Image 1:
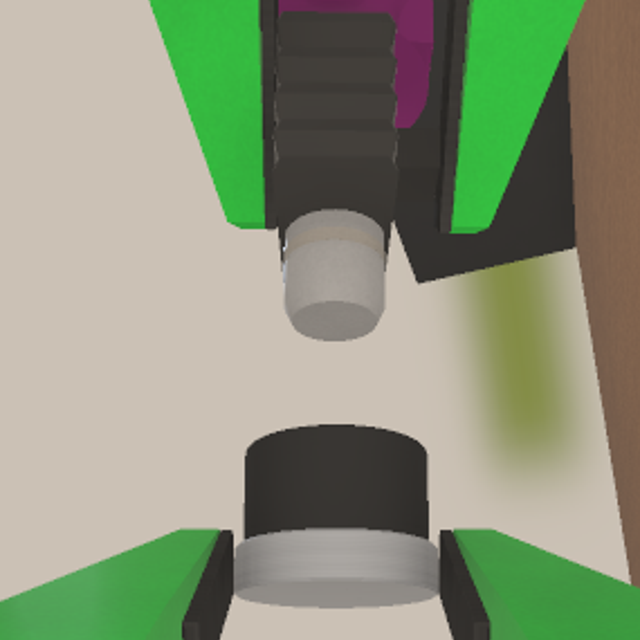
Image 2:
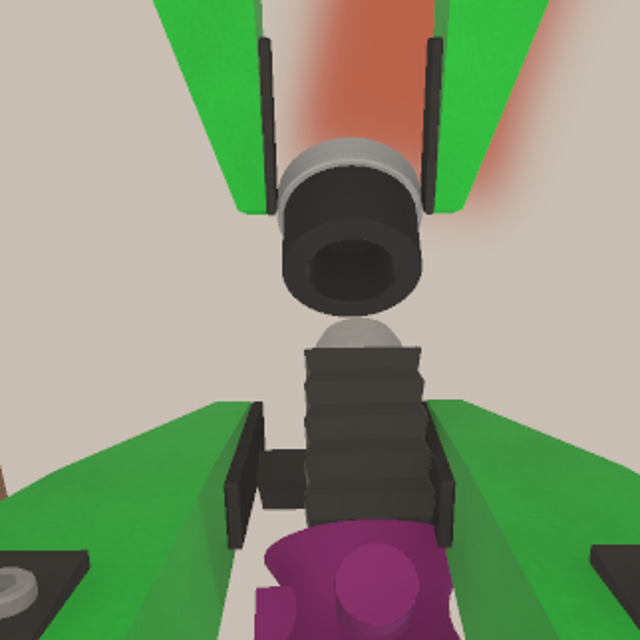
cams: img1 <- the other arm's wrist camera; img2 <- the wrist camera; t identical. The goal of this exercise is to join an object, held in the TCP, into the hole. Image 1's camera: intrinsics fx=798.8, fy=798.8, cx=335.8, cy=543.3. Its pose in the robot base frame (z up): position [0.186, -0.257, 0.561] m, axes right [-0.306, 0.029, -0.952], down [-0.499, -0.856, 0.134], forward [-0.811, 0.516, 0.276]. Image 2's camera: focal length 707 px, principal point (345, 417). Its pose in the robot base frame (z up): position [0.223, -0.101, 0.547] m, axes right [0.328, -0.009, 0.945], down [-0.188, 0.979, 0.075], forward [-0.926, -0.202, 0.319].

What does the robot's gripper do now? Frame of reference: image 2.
Shift the object 5.0 mm farther from the camera. Then guide it straight in.
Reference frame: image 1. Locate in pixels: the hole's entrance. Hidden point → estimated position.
(336, 455)
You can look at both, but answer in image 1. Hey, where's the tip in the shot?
(334, 322)
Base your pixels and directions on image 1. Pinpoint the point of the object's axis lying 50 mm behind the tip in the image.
(334, 85)
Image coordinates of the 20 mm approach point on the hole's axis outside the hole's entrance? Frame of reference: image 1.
(336, 352)
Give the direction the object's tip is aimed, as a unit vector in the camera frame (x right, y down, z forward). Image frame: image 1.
[0.00, 0.98, -0.20]
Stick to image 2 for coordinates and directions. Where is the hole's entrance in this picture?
(352, 273)
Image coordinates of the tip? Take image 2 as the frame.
(357, 341)
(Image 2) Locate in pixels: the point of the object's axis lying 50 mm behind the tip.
(367, 569)
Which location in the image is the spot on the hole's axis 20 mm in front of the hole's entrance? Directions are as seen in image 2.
(354, 341)
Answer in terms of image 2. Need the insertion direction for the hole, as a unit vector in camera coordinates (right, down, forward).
[-0.03, -0.86, 0.52]
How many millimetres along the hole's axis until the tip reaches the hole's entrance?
23.6 mm
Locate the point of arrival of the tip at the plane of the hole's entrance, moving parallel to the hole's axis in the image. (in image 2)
(354, 258)
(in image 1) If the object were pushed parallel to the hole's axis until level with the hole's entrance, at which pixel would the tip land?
(334, 446)
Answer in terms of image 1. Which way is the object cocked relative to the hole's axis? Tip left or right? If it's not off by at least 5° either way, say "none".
none
